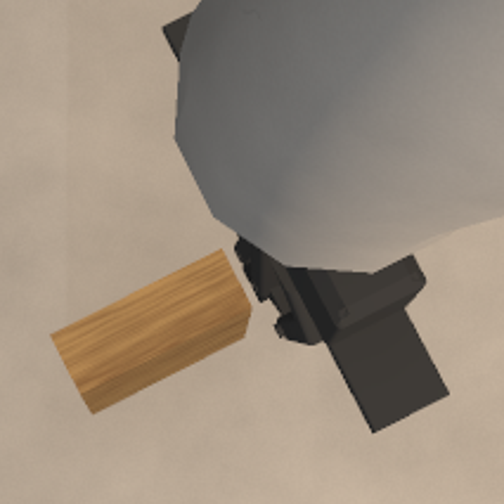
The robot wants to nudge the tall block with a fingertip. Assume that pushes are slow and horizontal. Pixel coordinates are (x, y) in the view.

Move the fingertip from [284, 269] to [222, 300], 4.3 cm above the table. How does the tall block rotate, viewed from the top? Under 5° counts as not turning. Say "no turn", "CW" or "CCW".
no turn
